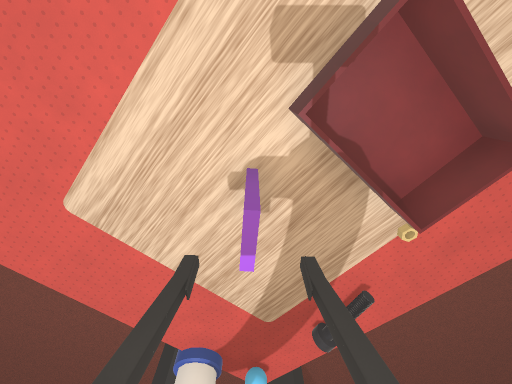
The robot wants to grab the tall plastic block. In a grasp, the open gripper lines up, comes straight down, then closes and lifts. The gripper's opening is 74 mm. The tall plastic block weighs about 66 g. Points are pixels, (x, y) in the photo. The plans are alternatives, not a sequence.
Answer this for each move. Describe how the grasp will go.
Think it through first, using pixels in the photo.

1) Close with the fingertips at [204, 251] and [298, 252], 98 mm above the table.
Way in: clear.
Between the pads: nothing. They close 7 mm short of it.
Answer: The fingers miss it, and close on air.

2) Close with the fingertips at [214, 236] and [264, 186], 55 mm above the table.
Way in: clear.
The fingers overlap it by 36 mm from their tips.
Width at the pads: 32 mm
Once gripped, the pads press on it head-on.
Weight: about 66 g
Center of mass: [249, 213], 20 mm horizontally from the middle of where it's gripped
The pads can hold that.
Answer: It's held firmly, and lifts cleanly.

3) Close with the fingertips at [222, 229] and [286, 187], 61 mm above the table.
Way in: clear.
The fingers overlap it by 30 mm from their tips.
Width at the pads: 25 mm
Once gripped, the pads press on it head-on.
Weight: about 66 g
Center of mass: [249, 213], 12 mm horizontally from the middle of where it's gripped
The pads can hold that.
Answer: It's held firmly, and lifts cleanly.
